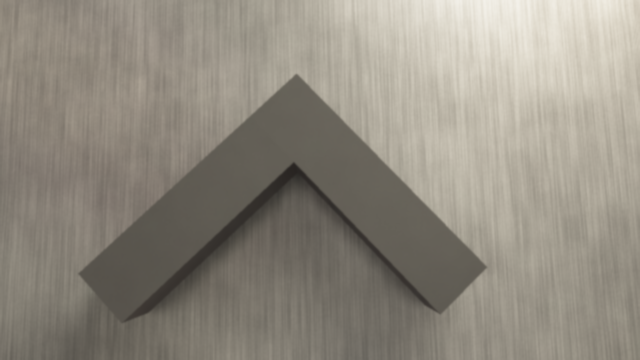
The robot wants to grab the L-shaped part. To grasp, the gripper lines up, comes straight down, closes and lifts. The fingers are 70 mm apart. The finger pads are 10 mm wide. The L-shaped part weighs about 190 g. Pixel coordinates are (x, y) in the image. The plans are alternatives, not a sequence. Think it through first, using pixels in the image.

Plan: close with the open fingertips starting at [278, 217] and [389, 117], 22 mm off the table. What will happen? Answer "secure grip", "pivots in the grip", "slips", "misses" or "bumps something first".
Way in: clear.
The fingers overlap it by 11 mm from their tips.
Width at the pads: 28 mm
Once gripped, the pads press on it head-on.
Weight: about 190 g
Center of mass: [287, 205], 29 mm horizontally from the middle of where it's gripped
The pads can hold that.
Answer: secure grip

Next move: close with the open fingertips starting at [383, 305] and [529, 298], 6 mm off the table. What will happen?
Way in: clear.
The fingers overlap it by 27 mm from their tips.
They only catch its edge, so the first finger pushes it aside.
Answer: A finger catches its edge, and pushes it aside.
